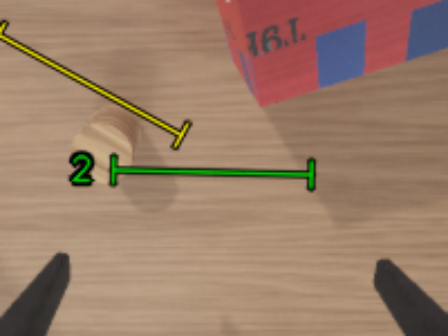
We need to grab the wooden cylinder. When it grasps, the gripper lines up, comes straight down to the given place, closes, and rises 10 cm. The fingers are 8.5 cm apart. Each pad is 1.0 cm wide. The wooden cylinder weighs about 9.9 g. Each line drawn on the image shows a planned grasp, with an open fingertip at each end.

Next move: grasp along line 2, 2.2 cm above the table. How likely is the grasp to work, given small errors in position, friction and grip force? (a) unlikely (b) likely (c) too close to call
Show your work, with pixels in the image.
Open fingertips: (113, 170) and (311, 174)
Way in: a finger hits the wooden cylinder at (104, 182).
Answer: a
